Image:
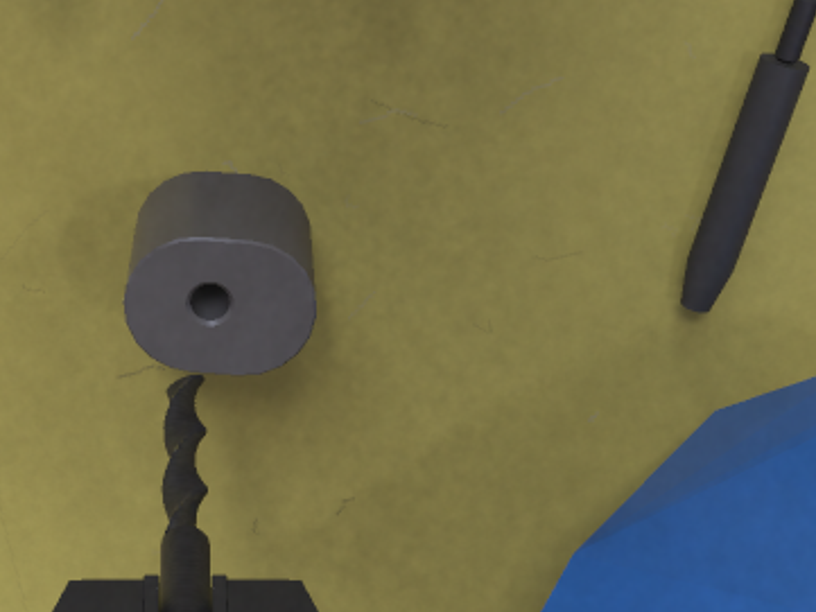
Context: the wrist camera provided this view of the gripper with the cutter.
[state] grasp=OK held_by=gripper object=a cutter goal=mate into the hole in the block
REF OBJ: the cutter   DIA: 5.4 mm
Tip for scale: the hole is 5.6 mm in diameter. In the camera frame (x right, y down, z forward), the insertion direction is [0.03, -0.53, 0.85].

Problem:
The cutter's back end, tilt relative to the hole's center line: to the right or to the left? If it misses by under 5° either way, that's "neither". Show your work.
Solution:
Leading end at (185, 385)
30 mm back along its center line: (185, 513)
If it were straight, that would be at (176, 508)
The difference has a component of 9.6 px to the right
At about 8.87 px/mm, that's 9.6 / 8.87 = 1.1 mm
Its back end leans asin(1.1 / 30) = 2° that way, so its leading end points to the left
=> neither
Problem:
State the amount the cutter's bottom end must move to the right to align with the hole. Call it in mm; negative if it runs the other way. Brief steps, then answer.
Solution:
Leading end at (185, 385), hole at (210, 304)
Gap along the axis ≈ 25.8 mm
Pushed straight in, it lands at (191, 301)
Its miss has a component of 18.4 px to the left
Scale that way ≈ 7.09 px/mm
Offset = 18.4 / 7.09 = 2.6 mm
=> 2.6
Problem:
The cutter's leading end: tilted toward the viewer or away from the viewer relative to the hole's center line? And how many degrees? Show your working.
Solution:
If it were straight, the cutter would be seen about 27° from end-on
It's seen about 29° from end-on
Its back end leans 29 - 27 = 2° away from the viewer, so its leading end points toward the viewer
=> toward, 2°
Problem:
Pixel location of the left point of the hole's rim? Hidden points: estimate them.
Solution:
(190, 302)
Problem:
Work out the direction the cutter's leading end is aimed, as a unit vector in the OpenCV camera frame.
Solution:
[0.00, -0.55, 0.83]
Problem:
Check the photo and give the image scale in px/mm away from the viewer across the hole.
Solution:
6.5
